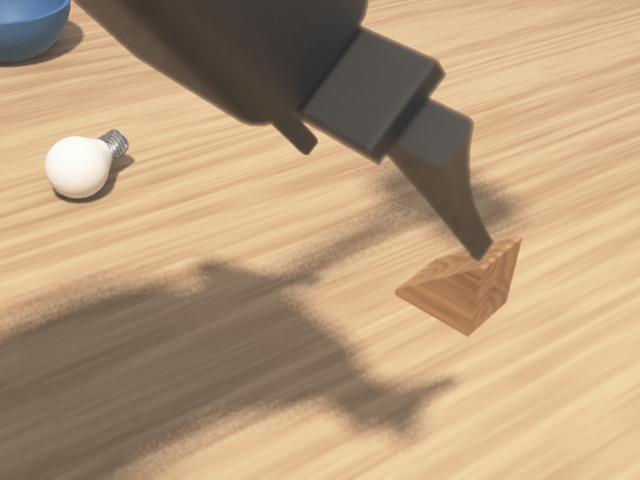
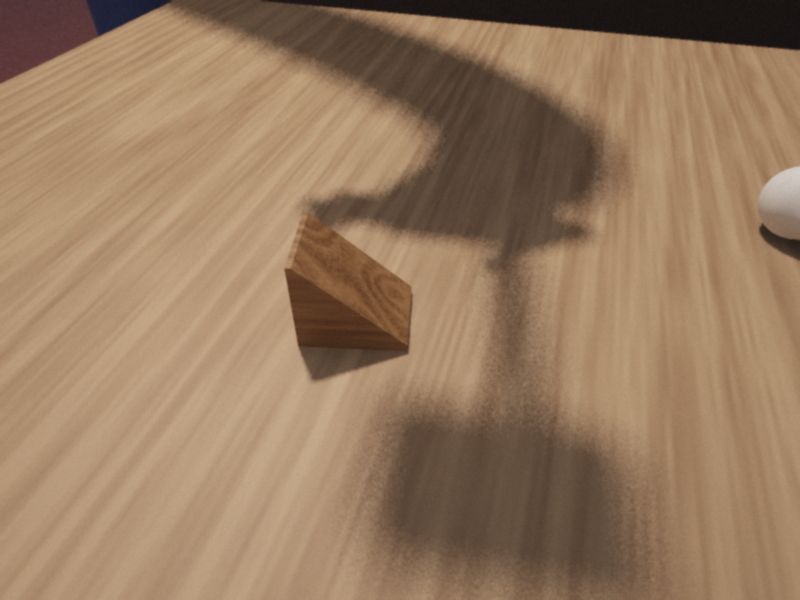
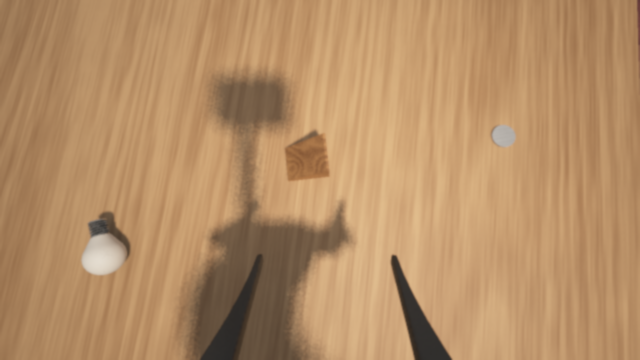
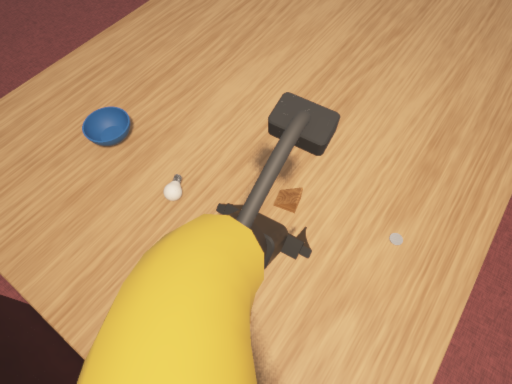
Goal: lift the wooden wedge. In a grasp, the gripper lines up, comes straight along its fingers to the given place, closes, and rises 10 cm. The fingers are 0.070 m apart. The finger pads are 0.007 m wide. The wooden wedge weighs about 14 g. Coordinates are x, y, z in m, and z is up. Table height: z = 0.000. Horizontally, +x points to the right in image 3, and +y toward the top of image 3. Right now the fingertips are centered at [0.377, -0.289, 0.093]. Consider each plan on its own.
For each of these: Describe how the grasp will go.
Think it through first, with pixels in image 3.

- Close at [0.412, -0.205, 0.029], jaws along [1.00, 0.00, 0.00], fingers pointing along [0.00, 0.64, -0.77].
Open fingertips: [327, 141] and [412, 140]
Their height above the table: 0.029 m
Way in: a finger hits the wooden wedge at [325, 149].
Answer: A finger hits the wooden wedge on the way in.

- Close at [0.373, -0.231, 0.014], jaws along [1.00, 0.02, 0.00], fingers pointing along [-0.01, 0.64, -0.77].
Open fingertips: [282, 176] and [363, 174]
Their height above the table: 0.014 m
Way in: clear.
The fingers overlap it by 0.005 m from their tips.
They only catch its edge, so the first finger pushes it aside.
Answer: A finger catches its edge, and pushes it aside.
